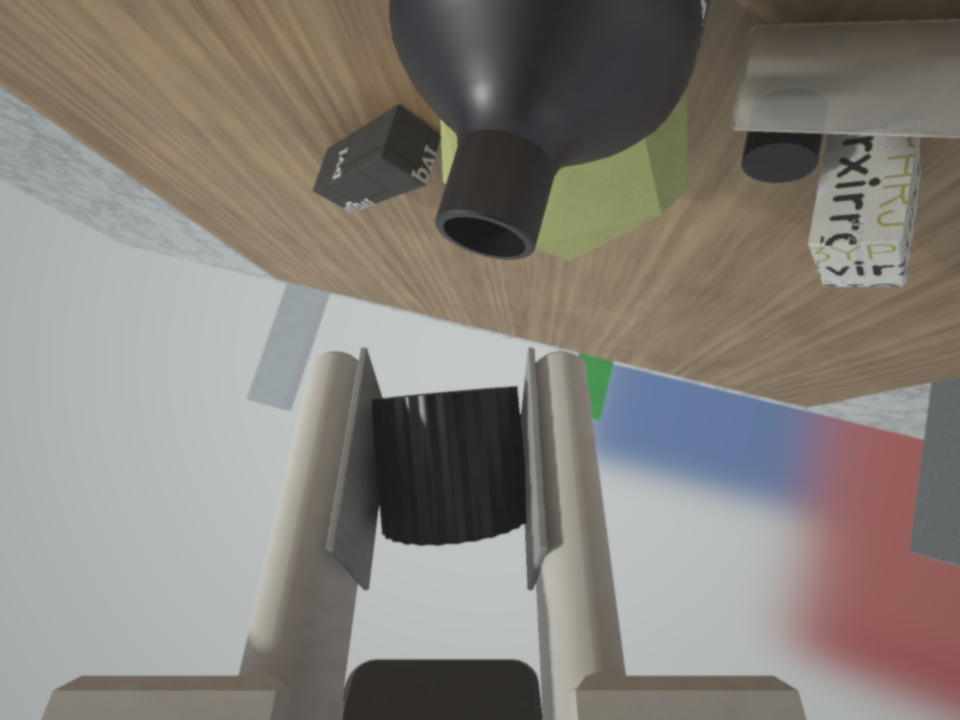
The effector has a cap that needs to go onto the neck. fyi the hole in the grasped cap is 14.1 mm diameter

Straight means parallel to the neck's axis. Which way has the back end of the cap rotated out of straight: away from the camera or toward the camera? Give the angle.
Away from the camera, 5.5°
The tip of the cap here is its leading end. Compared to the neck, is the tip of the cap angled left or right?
Left.
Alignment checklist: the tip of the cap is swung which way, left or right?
left
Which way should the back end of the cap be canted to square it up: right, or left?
It should be canted left.
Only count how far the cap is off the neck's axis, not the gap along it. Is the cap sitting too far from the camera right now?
Yes
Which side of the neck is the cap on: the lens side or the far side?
the far side
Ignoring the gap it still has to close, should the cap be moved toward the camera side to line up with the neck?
Yes
